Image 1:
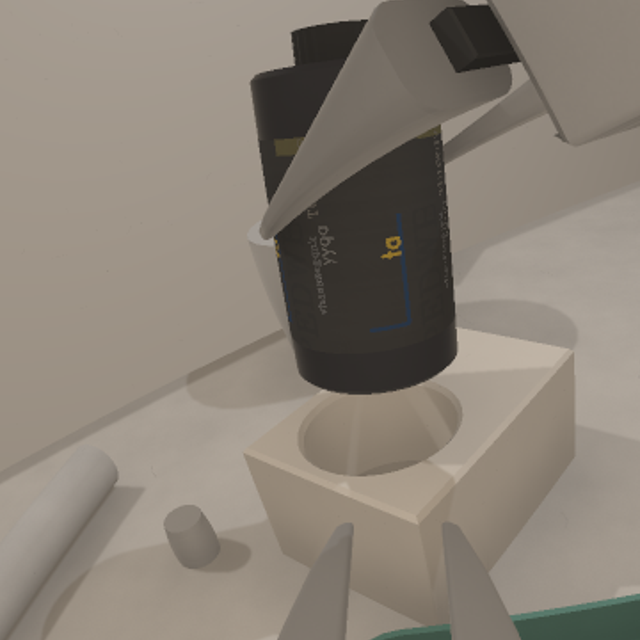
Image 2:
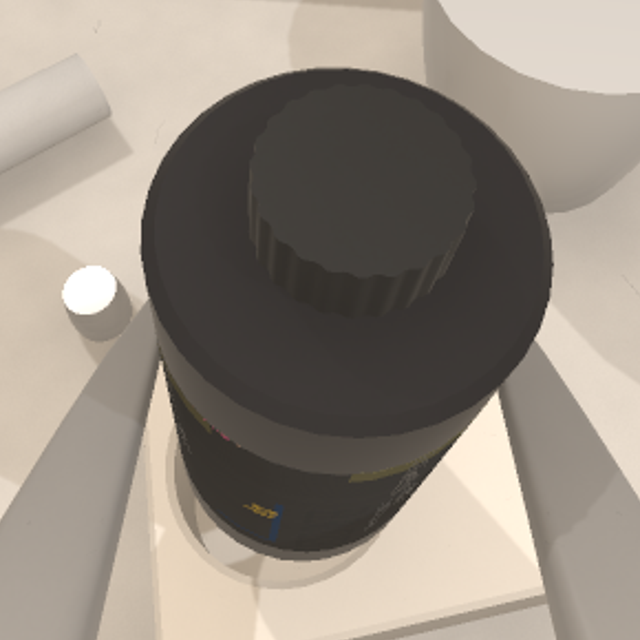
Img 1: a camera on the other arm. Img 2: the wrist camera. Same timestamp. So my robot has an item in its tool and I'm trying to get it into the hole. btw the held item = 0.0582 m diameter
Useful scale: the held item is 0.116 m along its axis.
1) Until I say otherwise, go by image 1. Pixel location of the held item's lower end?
(377, 358)

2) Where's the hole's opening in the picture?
(378, 421)

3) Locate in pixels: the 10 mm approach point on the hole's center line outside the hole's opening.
(373, 399)

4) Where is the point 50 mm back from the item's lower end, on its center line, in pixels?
(360, 223)

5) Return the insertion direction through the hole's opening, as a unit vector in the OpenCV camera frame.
[0.15, 0.82, 0.56]

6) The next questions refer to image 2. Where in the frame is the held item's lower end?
(302, 430)

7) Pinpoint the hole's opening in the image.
(284, 455)

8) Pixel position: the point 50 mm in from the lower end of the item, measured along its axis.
(320, 357)

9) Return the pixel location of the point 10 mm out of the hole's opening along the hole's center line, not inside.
(283, 445)

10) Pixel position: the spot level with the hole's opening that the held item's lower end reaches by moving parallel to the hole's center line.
(305, 455)

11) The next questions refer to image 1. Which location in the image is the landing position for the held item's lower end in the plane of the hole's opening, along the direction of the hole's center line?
(389, 414)

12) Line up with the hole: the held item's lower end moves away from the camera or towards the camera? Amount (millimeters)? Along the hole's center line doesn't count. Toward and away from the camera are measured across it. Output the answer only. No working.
towards, 3.1 mm

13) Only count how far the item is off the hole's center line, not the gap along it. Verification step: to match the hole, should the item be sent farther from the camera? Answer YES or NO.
NO

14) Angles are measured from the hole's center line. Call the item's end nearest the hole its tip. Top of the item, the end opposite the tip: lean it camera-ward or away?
Camera-ward

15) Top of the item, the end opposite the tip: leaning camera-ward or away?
Away

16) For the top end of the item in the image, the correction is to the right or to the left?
left

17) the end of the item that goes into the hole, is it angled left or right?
left
